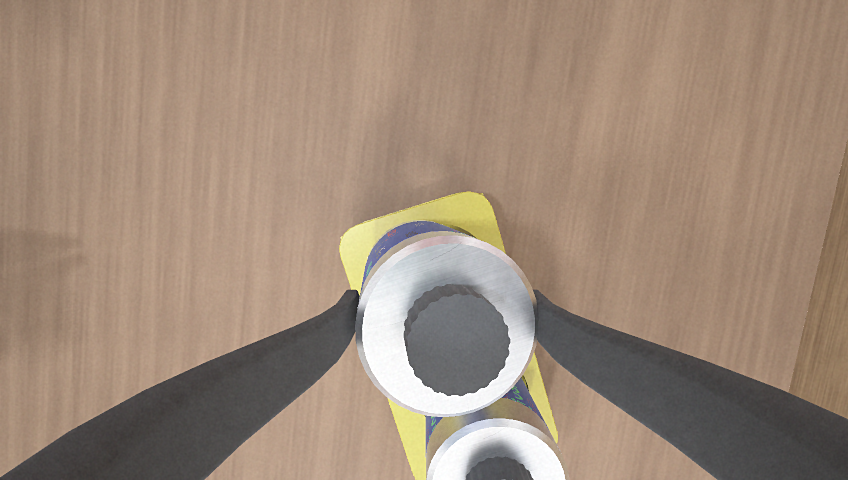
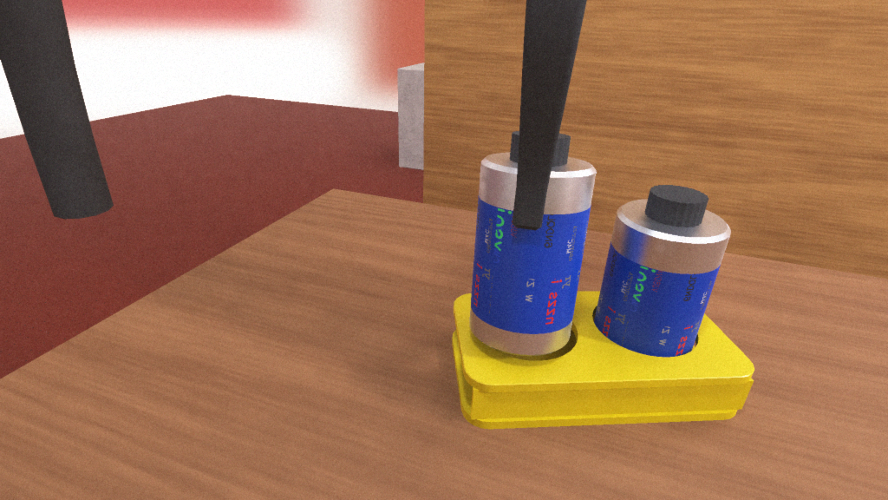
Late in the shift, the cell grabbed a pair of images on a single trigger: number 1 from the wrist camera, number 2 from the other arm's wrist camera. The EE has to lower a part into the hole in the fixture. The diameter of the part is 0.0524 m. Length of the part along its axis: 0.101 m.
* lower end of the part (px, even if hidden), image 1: [418, 273]
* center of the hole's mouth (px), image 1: [438, 278]
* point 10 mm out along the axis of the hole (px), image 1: [439, 282]
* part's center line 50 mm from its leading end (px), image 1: [432, 297]
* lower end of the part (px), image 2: [518, 330]
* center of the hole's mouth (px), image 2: [526, 327]
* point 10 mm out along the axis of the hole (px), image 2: [527, 312]
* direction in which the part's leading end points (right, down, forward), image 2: [-0.04, 0.93, 0.35]
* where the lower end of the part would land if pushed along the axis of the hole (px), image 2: [517, 336]
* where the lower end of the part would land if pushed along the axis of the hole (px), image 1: [418, 271]
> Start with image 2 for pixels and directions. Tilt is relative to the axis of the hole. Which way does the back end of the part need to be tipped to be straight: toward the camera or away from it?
The back end needs to be tipped toward the camera.
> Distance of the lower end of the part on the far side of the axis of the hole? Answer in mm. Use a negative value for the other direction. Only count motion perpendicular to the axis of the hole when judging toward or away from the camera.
-9.7
